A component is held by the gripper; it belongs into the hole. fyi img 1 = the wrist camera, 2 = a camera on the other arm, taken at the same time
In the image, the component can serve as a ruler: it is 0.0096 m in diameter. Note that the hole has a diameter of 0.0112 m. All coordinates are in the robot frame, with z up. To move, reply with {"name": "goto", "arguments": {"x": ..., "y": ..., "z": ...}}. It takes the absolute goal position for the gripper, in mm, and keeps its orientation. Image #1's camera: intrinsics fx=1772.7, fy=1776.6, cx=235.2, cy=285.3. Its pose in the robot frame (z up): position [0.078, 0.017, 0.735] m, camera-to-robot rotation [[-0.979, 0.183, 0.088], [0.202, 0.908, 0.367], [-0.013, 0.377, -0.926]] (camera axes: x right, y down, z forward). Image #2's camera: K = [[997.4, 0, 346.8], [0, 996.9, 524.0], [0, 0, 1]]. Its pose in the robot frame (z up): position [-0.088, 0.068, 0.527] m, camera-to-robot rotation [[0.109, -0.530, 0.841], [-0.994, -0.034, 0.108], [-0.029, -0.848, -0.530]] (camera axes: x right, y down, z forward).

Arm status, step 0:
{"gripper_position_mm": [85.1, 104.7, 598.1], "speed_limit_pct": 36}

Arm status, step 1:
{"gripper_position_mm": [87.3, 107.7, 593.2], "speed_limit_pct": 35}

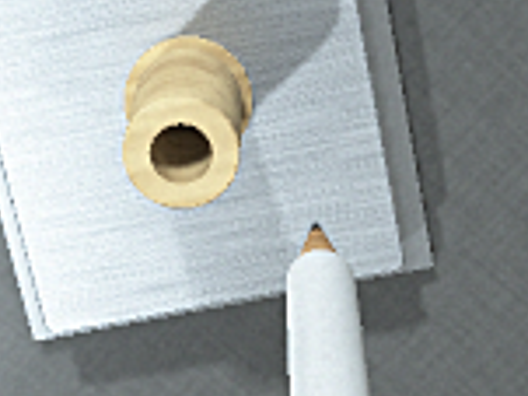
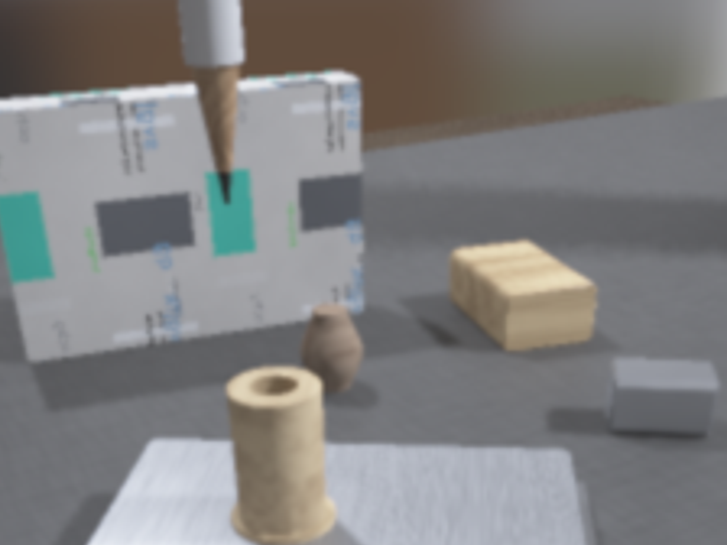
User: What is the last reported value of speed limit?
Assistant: 35%
